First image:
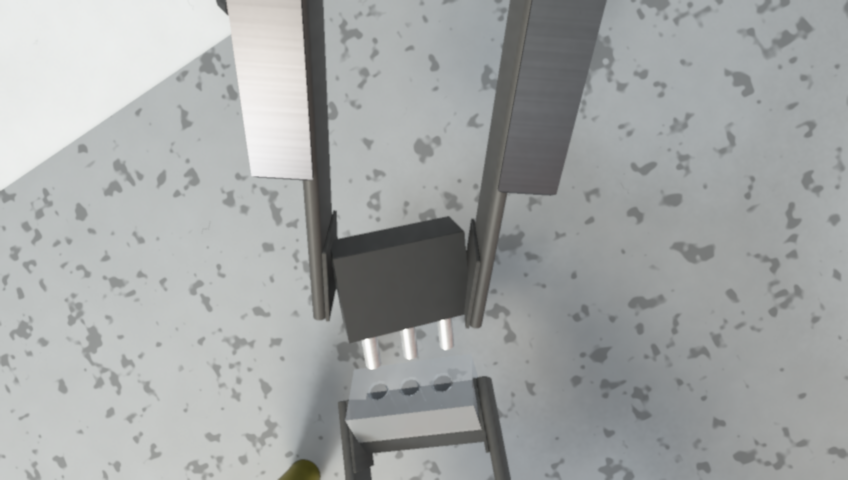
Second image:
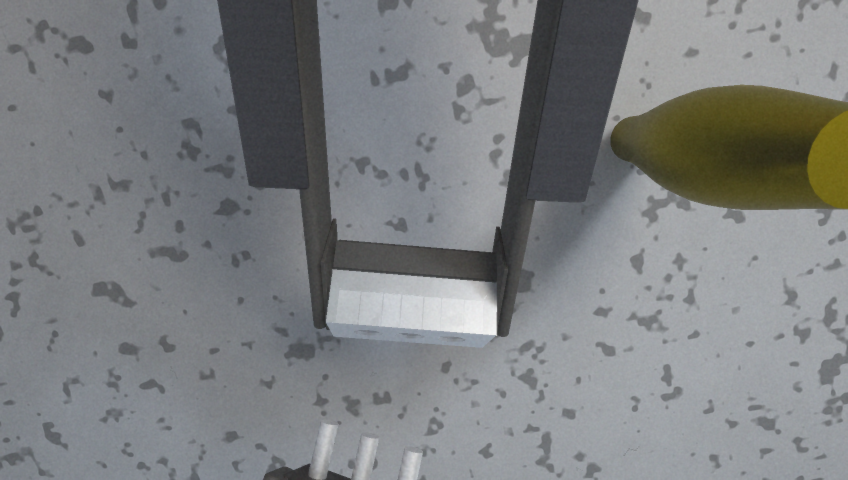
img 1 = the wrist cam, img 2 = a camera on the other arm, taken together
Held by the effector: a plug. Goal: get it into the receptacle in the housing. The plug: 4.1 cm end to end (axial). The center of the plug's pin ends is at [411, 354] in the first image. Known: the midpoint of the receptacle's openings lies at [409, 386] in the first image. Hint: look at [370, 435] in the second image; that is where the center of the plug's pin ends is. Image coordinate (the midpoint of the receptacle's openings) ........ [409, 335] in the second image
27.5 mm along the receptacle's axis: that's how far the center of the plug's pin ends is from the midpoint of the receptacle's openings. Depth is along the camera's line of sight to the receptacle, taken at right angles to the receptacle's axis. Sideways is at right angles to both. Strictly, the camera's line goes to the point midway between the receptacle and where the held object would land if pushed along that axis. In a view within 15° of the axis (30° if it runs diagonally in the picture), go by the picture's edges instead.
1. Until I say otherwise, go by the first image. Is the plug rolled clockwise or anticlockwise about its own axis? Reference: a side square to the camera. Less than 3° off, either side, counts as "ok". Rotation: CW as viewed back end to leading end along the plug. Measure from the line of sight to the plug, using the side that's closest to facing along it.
Anticlockwise
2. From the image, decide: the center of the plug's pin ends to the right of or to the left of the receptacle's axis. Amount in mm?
Right, 4.6 mm
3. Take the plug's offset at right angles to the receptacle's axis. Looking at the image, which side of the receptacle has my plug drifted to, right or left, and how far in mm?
Right, 4.6 mm
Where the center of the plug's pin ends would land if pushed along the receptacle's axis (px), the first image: [431, 404]
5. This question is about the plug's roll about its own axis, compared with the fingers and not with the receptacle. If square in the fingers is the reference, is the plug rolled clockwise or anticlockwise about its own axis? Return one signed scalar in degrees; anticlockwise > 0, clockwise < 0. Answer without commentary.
16
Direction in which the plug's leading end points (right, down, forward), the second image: [0.21, -0.97, 0.12]
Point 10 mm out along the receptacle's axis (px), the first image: [402, 369]
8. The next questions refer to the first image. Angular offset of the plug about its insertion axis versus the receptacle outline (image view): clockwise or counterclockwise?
counterclockwise
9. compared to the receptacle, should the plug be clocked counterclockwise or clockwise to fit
clockwise
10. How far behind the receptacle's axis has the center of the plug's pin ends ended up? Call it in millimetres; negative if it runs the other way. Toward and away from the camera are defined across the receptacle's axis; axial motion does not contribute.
-11.1
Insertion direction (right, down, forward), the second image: [0.06, -0.93, 0.35]
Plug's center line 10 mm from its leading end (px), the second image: [361, 475]
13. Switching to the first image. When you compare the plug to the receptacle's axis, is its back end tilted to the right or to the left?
Right
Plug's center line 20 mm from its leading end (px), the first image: [403, 300]
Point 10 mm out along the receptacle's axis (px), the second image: [407, 371]
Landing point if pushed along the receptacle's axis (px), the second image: [380, 328]
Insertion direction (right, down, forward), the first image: [0.25, 0.76, 0.60]
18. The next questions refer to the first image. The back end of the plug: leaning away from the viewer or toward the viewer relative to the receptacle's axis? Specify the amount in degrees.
Away, 10°
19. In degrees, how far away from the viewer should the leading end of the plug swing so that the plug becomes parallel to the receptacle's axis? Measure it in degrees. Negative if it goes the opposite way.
10
